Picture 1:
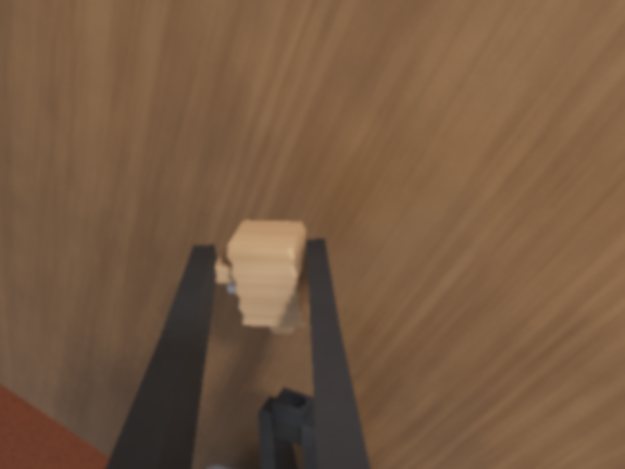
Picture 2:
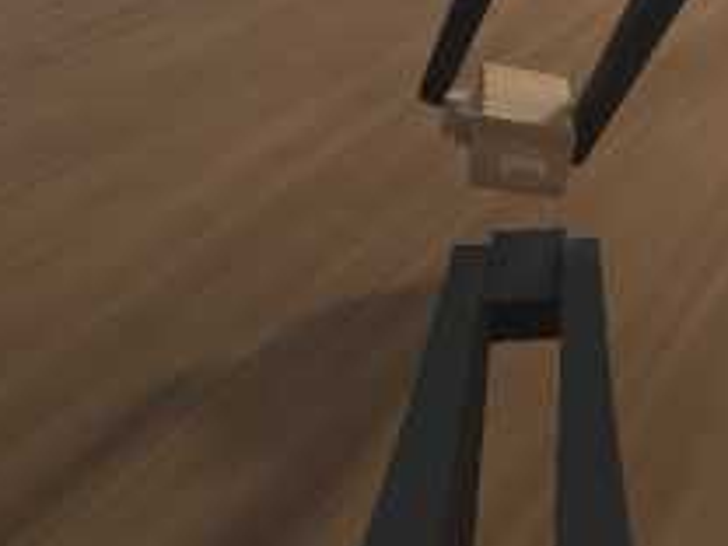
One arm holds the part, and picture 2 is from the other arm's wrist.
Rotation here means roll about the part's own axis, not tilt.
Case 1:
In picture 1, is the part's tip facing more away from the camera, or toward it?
Away

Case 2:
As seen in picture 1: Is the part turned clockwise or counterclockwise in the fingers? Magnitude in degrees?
Clockwise, 14°

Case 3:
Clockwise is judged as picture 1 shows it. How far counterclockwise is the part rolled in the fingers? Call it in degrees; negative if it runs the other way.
-14
